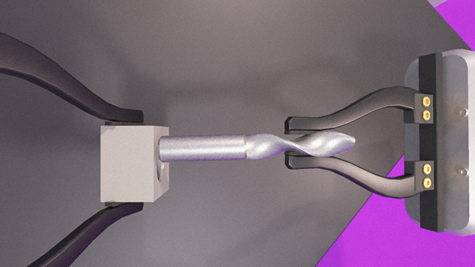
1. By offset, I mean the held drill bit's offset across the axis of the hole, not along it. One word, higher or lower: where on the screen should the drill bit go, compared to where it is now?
lower
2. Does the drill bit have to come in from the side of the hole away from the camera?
No
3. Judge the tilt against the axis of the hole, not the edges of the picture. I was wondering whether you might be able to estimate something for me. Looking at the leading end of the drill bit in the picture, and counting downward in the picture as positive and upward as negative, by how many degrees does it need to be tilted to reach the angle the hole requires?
-2°
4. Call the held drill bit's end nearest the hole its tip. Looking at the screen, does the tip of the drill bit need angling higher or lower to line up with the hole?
Higher
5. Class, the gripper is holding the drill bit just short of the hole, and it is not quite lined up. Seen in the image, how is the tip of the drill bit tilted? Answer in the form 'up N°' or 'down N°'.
down 2°
